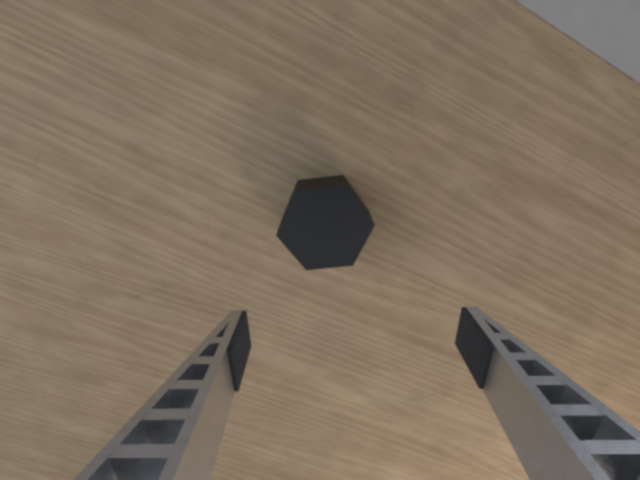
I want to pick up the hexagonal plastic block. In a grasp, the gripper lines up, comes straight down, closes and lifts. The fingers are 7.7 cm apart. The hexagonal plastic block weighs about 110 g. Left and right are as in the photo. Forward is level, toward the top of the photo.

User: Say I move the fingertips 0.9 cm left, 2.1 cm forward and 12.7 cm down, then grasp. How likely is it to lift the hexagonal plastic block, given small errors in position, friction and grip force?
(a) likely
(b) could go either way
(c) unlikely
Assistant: b
